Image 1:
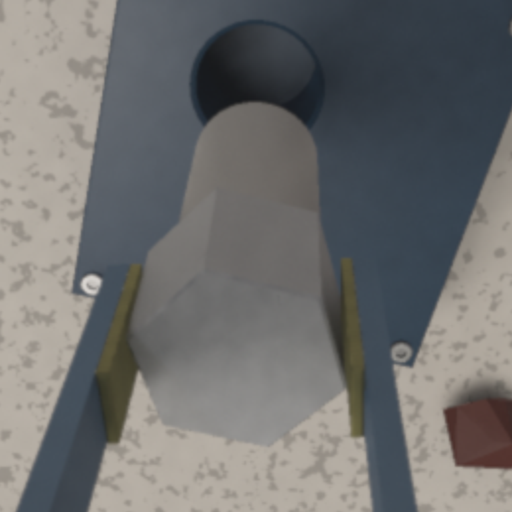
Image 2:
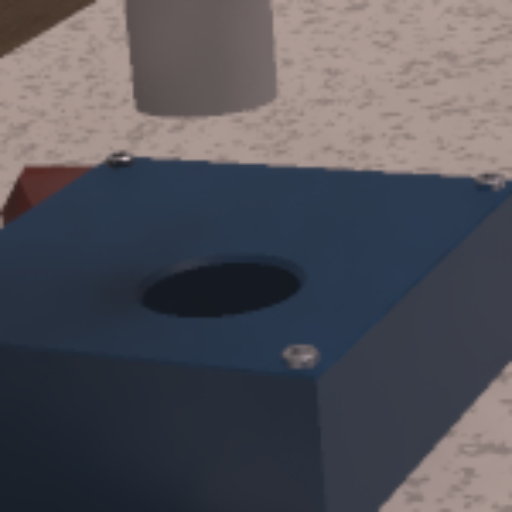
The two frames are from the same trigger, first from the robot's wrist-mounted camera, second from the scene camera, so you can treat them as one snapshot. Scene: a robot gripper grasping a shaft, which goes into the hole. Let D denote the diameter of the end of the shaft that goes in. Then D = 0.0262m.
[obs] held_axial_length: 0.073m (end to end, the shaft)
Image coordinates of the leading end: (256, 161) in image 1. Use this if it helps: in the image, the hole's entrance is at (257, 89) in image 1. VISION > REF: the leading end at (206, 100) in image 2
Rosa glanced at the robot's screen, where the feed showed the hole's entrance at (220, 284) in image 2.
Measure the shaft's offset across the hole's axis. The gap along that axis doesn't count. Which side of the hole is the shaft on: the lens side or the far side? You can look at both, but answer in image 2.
the far side
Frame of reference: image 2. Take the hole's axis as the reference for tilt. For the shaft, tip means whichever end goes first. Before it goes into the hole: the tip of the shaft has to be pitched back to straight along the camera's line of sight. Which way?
Away from the lens
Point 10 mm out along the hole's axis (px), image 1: (255, 101)
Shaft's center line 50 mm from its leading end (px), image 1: (245, 283)
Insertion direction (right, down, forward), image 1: [0.00, -0.50, 0.87]
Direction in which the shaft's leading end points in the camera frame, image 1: [0.00, -0.55, 0.83]
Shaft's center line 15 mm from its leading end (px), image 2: (199, 13)
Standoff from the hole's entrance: 32.4 mm
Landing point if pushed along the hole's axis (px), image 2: (223, 272)
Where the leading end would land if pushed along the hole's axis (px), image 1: (260, 114)
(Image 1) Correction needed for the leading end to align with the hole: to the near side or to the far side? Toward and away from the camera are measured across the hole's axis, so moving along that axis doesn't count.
Near side
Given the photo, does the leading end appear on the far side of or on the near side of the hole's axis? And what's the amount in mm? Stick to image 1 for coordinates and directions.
Far side, 6.0 mm
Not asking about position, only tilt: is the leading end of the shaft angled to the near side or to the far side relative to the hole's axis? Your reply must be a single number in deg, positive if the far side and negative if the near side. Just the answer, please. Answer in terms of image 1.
-3.5
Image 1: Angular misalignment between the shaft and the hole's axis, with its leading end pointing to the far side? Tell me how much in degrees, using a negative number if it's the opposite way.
-3.5
